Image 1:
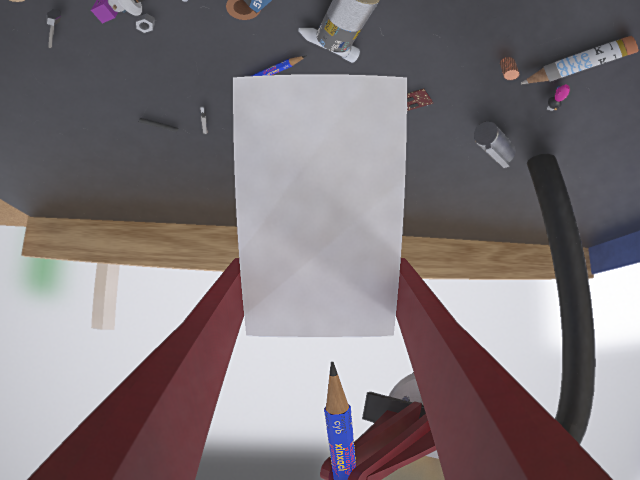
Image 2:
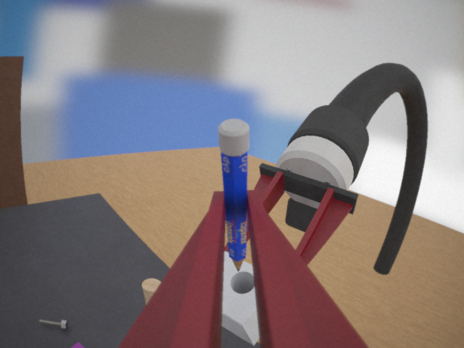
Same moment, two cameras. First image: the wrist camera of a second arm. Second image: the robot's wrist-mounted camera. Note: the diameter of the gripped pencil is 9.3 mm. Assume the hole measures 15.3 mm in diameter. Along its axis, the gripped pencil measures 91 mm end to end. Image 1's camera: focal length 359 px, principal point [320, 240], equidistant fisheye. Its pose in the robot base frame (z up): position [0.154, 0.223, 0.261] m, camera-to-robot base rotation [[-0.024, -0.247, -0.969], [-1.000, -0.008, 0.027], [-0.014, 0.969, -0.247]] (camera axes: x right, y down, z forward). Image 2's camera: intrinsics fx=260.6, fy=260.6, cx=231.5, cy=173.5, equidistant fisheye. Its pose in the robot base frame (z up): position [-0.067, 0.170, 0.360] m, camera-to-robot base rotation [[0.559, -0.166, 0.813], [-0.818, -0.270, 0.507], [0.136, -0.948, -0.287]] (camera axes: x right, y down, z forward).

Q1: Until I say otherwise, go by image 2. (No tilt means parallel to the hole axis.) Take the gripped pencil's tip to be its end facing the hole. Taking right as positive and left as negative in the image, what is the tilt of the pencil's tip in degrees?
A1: -7°
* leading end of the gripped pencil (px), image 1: [332, 362]
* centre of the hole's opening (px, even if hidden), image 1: [332, 315]
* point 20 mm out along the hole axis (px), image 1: [331, 369]
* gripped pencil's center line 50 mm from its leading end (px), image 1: [343, 465]
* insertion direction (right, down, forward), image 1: [0.00, -0.96, -0.28]
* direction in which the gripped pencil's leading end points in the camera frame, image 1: [-0.11, -0.97, -0.20]
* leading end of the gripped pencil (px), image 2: [238, 270]
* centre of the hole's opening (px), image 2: [242, 282]
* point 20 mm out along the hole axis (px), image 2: [237, 267]
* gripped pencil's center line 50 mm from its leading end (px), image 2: [236, 213]
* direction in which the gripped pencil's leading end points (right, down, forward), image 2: [0.03, 0.74, 0.67]
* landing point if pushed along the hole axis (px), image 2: [242, 283]
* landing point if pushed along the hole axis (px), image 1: [333, 314]

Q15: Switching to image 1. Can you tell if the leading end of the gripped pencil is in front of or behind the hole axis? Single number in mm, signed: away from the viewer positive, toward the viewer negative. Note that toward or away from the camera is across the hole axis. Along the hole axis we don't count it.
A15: 0

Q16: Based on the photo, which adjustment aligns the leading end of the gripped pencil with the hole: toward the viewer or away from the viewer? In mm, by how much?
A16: 0 mm
